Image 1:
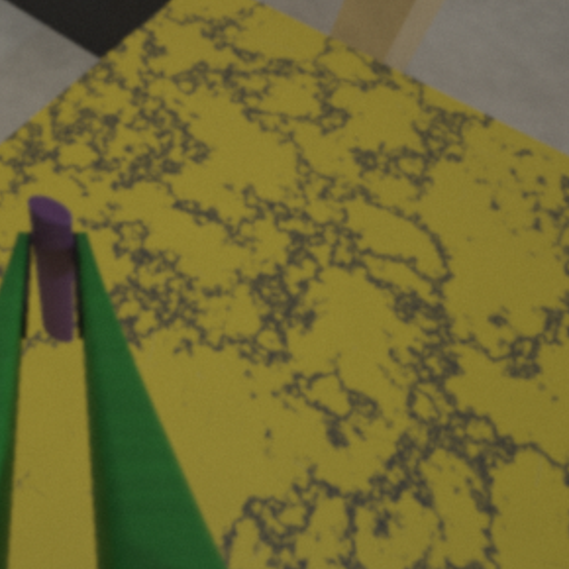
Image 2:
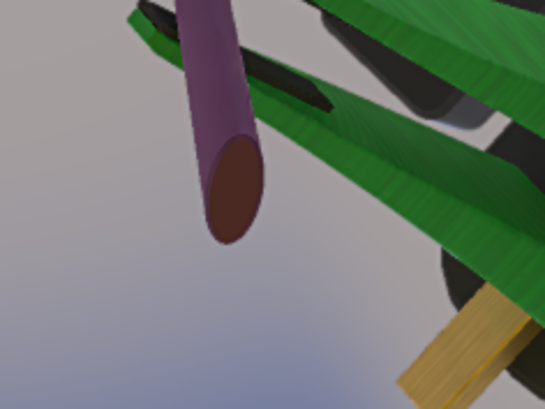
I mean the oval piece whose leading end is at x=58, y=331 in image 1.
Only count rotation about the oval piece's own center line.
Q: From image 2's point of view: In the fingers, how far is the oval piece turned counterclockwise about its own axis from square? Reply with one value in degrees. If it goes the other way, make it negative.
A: 31

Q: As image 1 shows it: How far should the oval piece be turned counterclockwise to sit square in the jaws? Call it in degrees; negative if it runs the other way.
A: 31

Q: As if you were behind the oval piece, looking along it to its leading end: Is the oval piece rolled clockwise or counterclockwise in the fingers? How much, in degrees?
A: Clockwise, 31°

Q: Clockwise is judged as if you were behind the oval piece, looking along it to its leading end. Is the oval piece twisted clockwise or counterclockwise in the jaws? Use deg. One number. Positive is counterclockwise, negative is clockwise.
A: -31
